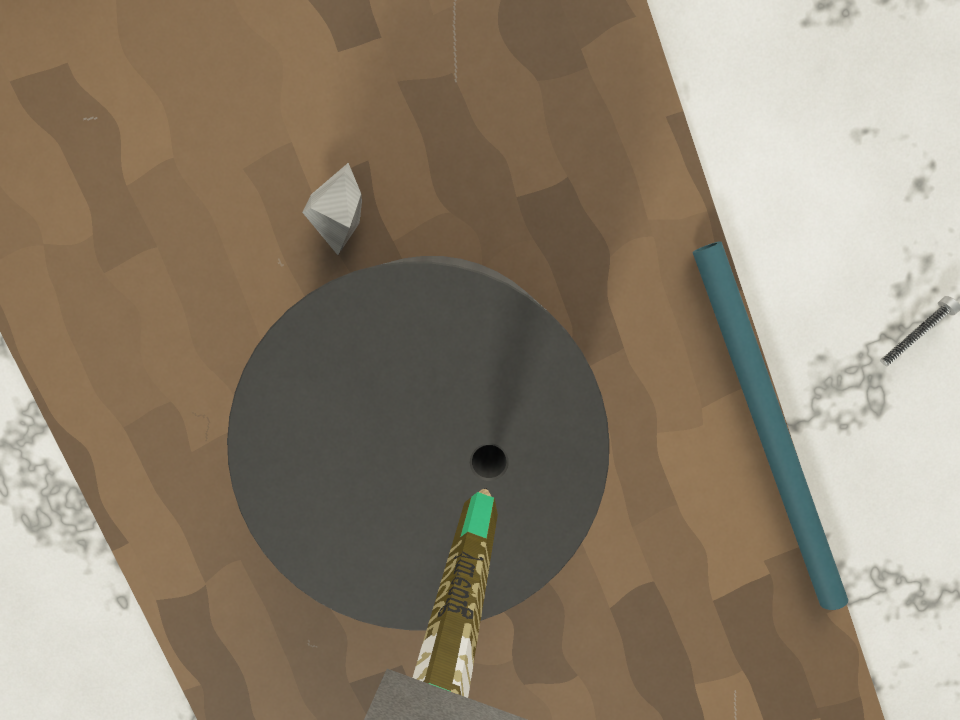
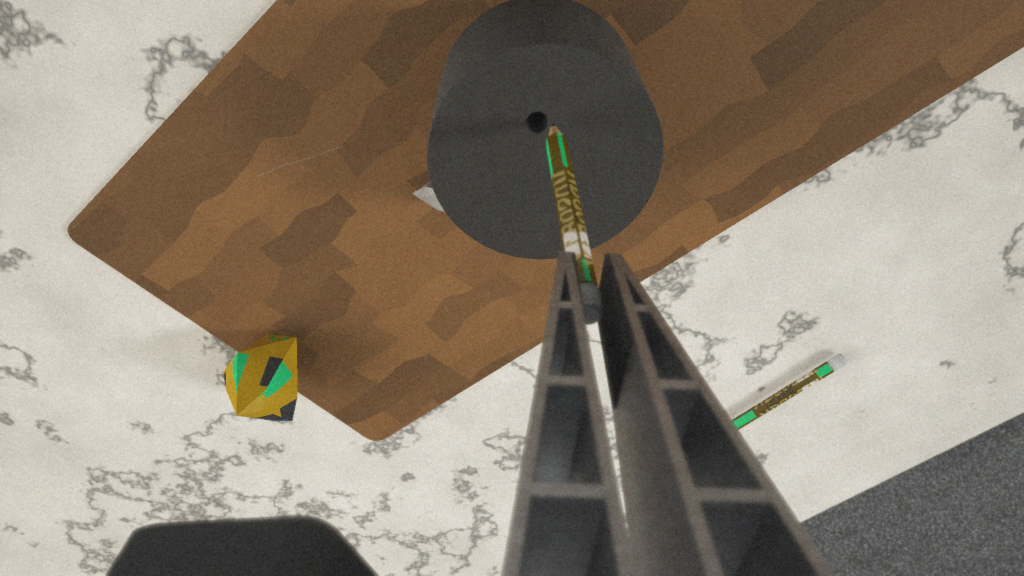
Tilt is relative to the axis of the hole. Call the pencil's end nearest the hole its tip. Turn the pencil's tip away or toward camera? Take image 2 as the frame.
away
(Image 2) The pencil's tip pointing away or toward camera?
toward
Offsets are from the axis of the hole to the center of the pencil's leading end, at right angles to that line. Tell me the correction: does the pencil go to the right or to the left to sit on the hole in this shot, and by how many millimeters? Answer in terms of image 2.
To the left, 5.1 millimeters
